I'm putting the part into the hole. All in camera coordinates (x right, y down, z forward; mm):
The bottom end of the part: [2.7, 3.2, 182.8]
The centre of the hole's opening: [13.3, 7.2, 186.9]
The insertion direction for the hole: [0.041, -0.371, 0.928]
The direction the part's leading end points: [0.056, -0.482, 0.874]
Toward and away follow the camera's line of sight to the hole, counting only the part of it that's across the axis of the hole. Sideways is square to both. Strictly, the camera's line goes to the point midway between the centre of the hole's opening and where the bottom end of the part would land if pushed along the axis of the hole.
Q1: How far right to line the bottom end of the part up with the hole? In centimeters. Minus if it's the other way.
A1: 1.05
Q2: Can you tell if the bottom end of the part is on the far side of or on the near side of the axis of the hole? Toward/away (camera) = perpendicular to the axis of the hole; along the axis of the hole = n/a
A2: Near side
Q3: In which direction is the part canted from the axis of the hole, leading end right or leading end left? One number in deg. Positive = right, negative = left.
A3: 1
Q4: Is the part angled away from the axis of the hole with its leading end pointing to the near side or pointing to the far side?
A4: Near side
